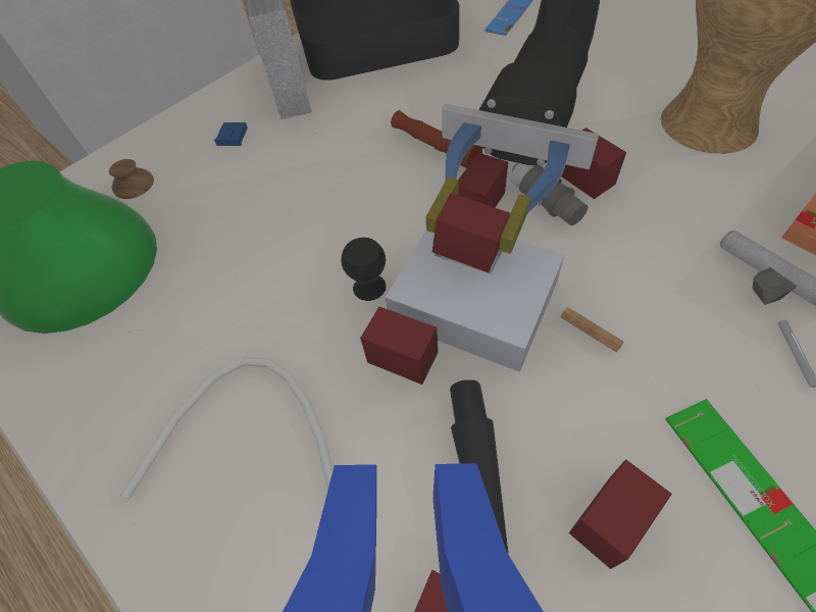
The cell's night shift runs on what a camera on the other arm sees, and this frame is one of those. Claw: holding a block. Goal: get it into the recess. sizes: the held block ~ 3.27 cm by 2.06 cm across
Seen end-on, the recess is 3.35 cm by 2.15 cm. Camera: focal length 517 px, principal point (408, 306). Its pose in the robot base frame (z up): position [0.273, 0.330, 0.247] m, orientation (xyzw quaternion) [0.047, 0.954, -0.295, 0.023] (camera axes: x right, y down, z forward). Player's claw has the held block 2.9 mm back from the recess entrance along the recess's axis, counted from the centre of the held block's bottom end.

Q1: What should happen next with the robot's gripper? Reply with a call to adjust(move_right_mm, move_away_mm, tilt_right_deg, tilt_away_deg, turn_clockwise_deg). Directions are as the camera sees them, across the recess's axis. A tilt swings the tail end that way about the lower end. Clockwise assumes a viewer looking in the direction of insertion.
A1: adjust(1.8, 1.3, -6, 2, 3)
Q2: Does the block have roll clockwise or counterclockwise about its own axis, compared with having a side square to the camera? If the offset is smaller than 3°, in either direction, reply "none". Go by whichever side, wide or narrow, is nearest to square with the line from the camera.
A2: Clockwise
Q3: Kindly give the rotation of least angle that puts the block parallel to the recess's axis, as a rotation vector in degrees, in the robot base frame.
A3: [3, 6, 0]
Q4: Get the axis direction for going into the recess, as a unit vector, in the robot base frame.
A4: [0.00, 0.00, -1.00]
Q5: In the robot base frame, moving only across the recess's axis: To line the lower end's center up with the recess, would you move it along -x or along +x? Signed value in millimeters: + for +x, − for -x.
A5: -2.0
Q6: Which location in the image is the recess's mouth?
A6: (469, 250)
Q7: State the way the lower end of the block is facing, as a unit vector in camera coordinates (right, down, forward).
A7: [-0.04, 0.52, 0.85]
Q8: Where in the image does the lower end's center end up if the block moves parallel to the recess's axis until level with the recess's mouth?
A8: (466, 252)
